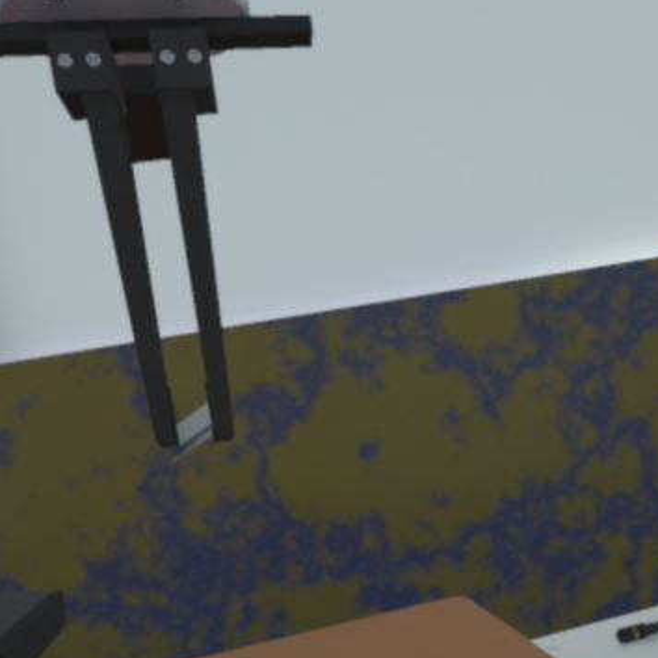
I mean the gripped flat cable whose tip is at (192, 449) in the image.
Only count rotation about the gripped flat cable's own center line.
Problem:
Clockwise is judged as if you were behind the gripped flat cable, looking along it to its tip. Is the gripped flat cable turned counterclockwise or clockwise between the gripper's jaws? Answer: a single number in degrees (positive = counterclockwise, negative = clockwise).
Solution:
-31
